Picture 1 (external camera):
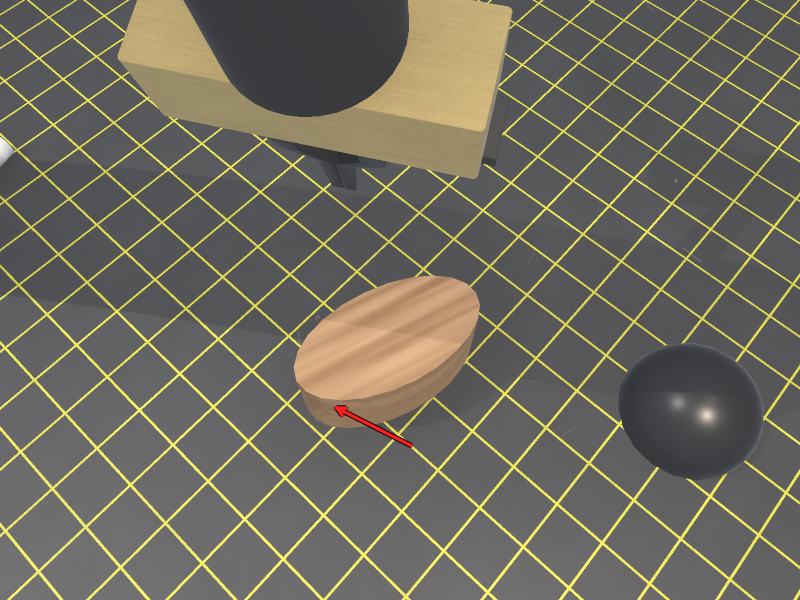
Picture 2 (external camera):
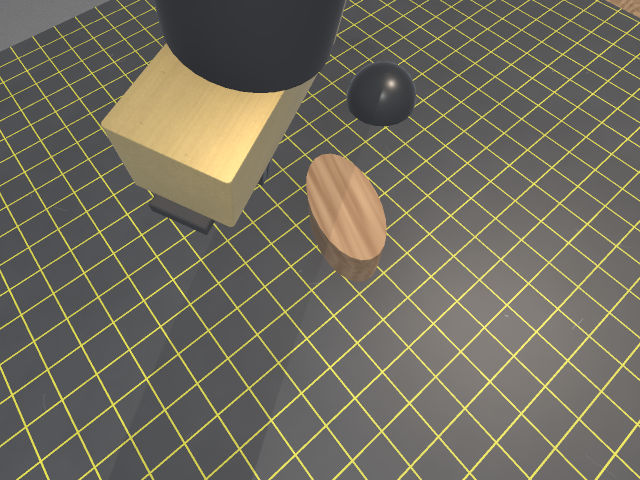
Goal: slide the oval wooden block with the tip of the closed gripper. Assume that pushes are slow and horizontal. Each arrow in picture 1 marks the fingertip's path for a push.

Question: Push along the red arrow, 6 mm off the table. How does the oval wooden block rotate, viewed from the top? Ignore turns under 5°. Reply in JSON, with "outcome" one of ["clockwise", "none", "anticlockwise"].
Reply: {"outcome": "clockwise"}
